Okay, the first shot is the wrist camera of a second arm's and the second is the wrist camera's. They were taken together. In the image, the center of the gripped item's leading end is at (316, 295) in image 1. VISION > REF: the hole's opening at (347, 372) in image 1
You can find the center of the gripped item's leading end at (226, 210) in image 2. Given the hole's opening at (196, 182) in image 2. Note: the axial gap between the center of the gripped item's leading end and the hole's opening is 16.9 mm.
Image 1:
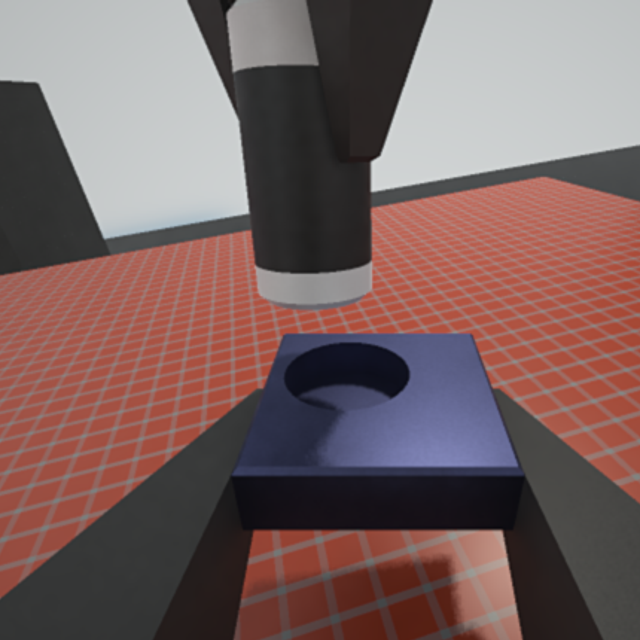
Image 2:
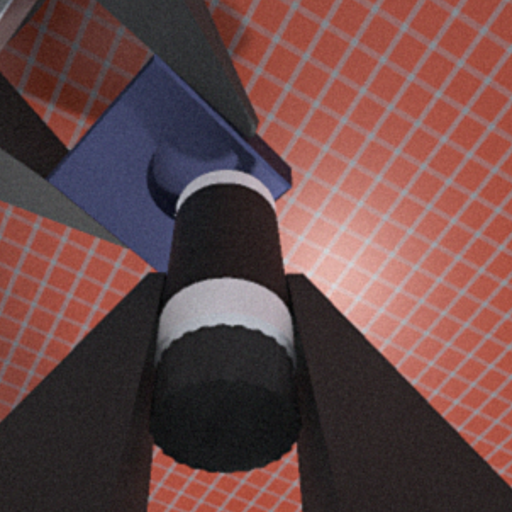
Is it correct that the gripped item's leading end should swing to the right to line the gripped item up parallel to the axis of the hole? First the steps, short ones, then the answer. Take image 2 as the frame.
Leading end at (226, 210)
50 mm back along its center line: (225, 346)
If it were straight, that would be at (202, 330)
The difference has a component of 27.5 px to the right
At about 5.13 px/mm, that's 27.5 / 5.13 = 5.4 mm
Its rear end leans asin(5.4 / 50) = 6° that way, so its leading end points to the left
Answer: yes

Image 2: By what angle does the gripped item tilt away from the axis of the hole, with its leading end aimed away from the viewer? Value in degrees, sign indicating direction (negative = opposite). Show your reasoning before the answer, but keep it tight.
If it were straight, the gripped item would be seen about 28° from end-on
It's seen about 32° from end-on
Its rear end leans 32 - 28 = 4° away from the viewer, so its leading end points toward the viewer
Answer: -4

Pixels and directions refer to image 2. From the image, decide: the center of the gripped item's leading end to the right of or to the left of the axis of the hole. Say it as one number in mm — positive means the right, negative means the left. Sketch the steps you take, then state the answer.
Leading end at (226, 210), hole at (196, 182)
Gap along the axis ≈ 16.9 mm
Pushed straight in, it lands at (231, 184)
Its miss has a component of 34.8 px to the right
Scale that way ≈ 3.32 px/mm
Offset = 34.8 / 3.32 = 10.5 mm
Answer: 10.5
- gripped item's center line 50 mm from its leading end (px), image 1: (301, 49)
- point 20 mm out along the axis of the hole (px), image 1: (344, 296)
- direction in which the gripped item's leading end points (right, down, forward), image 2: [0.01, -0.57, 0.82]
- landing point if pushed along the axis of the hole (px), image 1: (320, 355)
